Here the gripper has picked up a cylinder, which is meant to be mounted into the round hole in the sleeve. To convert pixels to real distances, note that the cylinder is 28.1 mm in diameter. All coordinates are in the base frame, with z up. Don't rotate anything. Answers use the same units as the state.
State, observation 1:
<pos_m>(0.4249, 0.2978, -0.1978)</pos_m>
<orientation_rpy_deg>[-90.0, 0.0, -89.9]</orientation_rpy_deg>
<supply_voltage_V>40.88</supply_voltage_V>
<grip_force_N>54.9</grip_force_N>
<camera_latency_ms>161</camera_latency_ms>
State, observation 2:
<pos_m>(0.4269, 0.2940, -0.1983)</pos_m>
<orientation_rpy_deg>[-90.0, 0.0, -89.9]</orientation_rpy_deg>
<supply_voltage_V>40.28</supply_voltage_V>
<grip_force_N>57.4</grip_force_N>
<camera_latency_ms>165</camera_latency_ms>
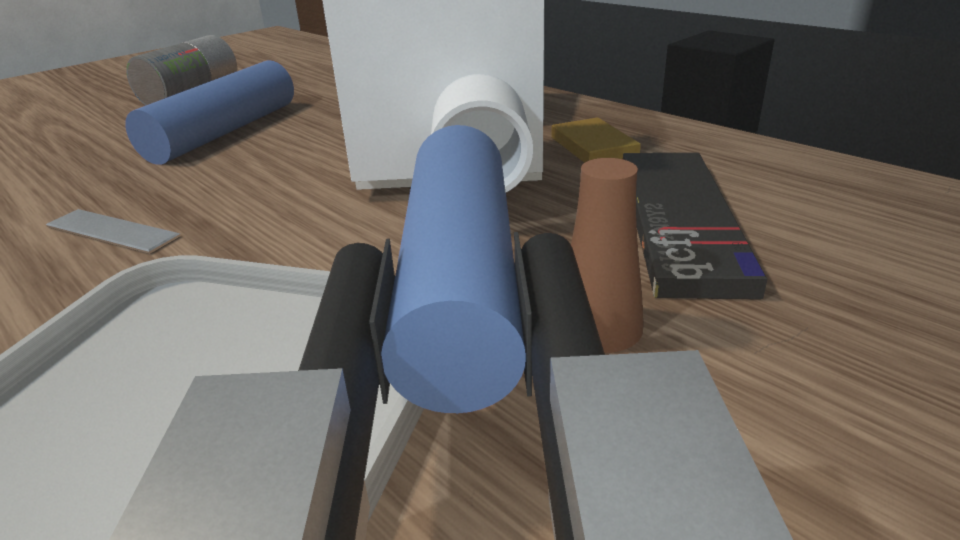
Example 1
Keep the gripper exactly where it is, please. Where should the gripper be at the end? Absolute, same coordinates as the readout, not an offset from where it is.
(0.4269, 0.2940, -0.1983)
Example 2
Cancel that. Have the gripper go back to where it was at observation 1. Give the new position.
(0.4249, 0.2978, -0.1978)
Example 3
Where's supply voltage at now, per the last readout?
40.28 V
